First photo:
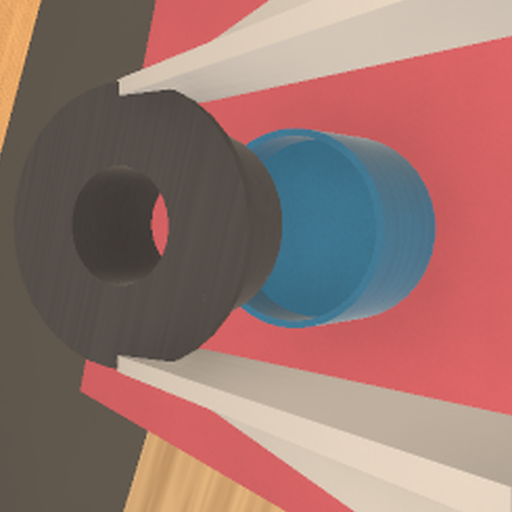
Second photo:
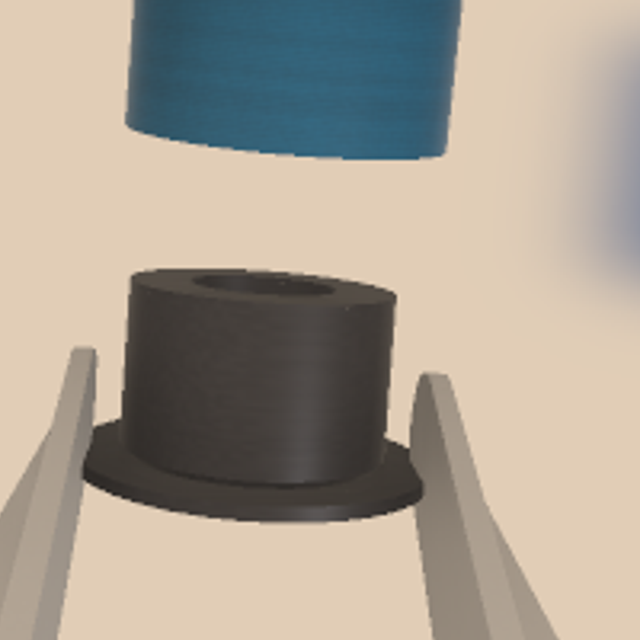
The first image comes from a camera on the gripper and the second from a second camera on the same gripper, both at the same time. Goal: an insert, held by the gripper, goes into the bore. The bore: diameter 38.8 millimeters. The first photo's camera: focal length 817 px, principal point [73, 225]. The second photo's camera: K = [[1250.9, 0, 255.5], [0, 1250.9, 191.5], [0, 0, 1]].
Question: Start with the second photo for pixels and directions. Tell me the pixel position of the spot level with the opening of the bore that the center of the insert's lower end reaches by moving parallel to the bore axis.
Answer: [276, 129]
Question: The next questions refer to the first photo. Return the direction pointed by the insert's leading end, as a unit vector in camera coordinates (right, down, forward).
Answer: [0.64, -0.01, 0.77]
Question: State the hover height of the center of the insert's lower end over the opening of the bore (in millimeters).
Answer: 22 mm
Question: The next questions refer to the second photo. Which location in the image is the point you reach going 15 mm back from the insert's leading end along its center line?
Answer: [255, 391]
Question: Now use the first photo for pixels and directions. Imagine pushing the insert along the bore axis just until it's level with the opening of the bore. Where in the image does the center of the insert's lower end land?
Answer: [257, 224]
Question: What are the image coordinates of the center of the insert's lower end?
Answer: [195, 224]
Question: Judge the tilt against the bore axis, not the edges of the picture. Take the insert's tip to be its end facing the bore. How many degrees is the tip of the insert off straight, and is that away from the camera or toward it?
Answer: 6°, away from the camera
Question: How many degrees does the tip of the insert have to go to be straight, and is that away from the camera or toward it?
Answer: 6°, toward the camera
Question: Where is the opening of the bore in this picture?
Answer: [287, 228]
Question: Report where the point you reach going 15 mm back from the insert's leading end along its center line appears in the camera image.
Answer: [152, 225]
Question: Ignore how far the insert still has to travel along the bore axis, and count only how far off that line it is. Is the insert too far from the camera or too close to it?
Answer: Too far from the camera, by 7 mm.
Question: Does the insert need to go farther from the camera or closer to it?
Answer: Closer to the camera, by 7 mm.
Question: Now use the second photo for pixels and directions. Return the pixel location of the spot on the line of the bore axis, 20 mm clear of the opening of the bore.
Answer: [272, 284]
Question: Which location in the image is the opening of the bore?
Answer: [285, 135]
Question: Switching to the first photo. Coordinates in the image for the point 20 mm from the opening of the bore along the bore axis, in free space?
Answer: [231, 228]
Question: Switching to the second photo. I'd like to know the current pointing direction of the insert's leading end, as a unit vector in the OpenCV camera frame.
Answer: [0.07, -1.00, -0.04]
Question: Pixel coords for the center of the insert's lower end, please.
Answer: [263, 284]
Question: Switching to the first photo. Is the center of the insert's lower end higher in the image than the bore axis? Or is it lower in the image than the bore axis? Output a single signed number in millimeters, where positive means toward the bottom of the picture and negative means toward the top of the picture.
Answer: -1
